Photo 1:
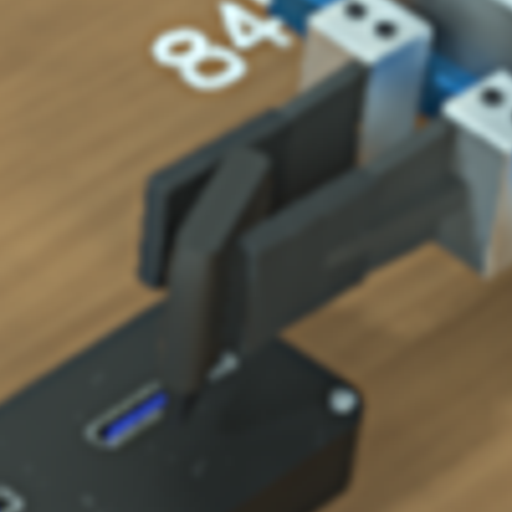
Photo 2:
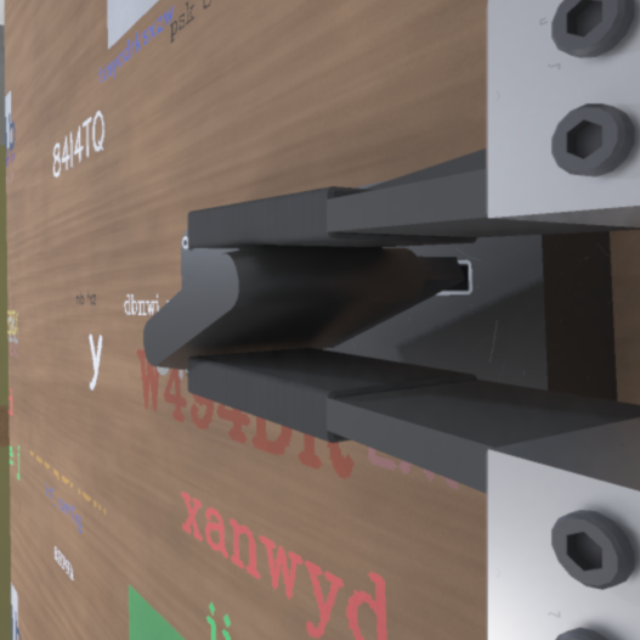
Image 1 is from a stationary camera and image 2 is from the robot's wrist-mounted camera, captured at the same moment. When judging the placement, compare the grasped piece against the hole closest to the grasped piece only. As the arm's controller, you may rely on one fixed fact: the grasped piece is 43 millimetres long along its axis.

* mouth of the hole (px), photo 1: (160, 396)
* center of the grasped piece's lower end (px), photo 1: (201, 372)
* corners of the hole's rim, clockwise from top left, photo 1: (88, 432), (213, 349), (231, 362), (106, 445)
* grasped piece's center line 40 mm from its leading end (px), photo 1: (221, 210)
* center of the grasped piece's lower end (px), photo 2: (388, 307)
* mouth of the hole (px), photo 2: (391, 280)
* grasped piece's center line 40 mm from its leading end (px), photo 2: (199, 314)
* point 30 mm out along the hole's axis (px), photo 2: (266, 281)
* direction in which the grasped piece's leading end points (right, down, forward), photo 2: [0.88, 0.00, 0.48]
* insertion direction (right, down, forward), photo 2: [0.88, 0.00, 0.48]
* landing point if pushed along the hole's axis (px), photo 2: (413, 306)
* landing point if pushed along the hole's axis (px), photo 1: (198, 397)
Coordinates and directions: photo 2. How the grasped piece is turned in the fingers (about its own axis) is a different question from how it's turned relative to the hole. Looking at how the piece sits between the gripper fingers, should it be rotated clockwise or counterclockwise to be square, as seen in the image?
Clockwise
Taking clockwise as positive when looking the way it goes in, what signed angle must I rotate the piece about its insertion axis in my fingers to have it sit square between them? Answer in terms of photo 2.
25°
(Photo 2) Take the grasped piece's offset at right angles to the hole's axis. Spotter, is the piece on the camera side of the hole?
Yes
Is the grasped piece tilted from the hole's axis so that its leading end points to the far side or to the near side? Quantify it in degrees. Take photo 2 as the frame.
0°
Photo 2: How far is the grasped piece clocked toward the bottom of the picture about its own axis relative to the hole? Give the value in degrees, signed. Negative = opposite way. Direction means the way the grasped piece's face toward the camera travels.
-22
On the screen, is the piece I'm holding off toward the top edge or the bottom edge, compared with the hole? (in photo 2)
bottom
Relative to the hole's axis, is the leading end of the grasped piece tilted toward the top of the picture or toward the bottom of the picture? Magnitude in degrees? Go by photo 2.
0°
